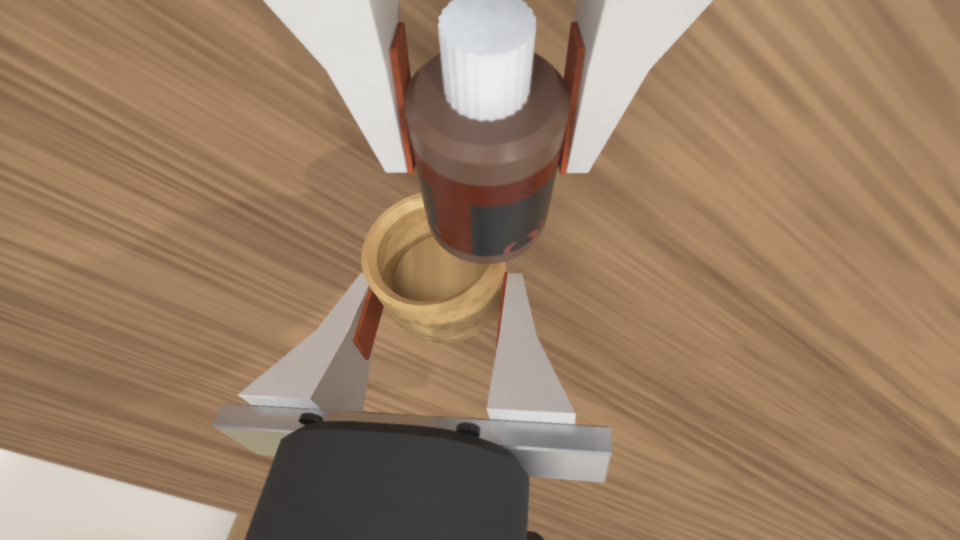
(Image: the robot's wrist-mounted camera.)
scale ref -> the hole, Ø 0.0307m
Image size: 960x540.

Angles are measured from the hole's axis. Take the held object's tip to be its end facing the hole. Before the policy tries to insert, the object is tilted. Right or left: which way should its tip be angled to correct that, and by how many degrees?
Right, 6 degrees
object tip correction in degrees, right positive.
6
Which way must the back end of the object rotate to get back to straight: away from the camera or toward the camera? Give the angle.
Away from the camera, 5°
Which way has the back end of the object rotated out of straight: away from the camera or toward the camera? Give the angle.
Toward the camera, 5°
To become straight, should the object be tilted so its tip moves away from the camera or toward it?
It should be tilted so its tip moves toward the camera.
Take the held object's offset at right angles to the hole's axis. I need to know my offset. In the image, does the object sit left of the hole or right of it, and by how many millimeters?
Right of it, 15.8 mm
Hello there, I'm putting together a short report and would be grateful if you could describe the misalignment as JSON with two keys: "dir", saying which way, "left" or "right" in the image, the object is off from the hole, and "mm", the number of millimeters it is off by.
{"dir": "right", "mm": 15.8}
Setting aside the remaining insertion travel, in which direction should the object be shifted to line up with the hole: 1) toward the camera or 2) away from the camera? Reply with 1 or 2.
2
